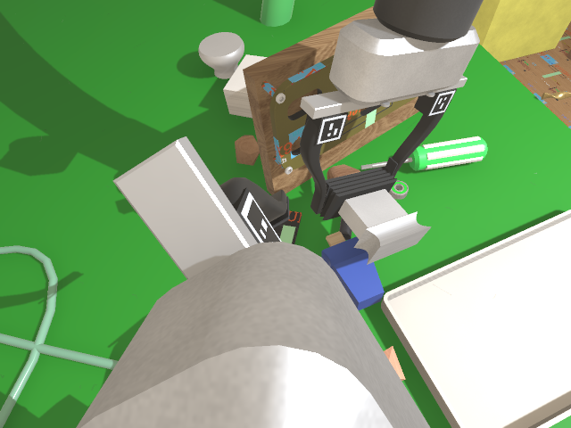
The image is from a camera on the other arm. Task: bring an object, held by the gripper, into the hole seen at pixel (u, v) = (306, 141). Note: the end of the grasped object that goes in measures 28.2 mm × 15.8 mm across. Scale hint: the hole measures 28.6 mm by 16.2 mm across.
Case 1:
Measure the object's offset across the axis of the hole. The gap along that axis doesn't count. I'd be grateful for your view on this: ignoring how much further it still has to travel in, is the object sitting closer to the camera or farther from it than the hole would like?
farther

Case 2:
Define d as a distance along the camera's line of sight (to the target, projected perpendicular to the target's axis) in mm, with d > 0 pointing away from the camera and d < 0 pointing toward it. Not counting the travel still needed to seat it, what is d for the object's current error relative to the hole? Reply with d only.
15

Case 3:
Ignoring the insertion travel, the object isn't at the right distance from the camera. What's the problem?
It's too far from the camera.

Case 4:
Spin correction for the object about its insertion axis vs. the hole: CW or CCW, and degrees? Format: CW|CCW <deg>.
CCW 21

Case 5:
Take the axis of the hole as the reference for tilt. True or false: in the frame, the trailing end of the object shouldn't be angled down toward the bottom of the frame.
True

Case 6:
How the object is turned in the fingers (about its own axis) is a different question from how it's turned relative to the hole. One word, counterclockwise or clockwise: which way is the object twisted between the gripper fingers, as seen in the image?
clockwise

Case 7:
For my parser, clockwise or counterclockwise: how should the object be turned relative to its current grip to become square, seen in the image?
counterclockwise
